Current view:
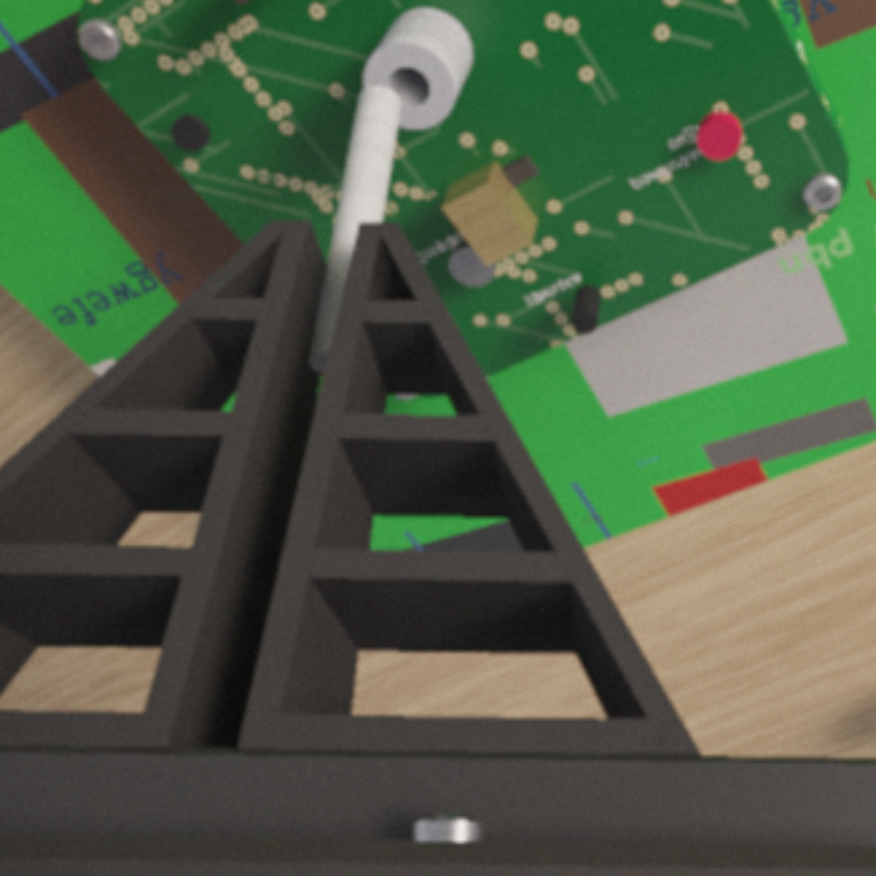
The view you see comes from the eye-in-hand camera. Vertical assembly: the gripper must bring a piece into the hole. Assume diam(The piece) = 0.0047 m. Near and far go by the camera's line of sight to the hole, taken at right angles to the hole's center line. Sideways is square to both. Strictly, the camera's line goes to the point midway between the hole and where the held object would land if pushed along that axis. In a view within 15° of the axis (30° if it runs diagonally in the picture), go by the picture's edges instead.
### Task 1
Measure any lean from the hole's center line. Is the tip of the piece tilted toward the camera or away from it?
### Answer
toward

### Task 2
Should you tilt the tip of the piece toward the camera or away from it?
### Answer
away

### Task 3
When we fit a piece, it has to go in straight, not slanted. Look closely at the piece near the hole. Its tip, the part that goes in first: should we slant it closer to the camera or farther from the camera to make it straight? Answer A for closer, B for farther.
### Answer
B

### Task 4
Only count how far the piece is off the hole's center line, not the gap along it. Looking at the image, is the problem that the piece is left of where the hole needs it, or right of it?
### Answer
It's left of it.

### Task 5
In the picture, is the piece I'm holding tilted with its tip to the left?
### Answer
Yes

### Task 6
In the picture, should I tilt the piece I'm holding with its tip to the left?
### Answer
No

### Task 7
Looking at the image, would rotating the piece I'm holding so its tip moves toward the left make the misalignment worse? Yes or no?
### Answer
Yes
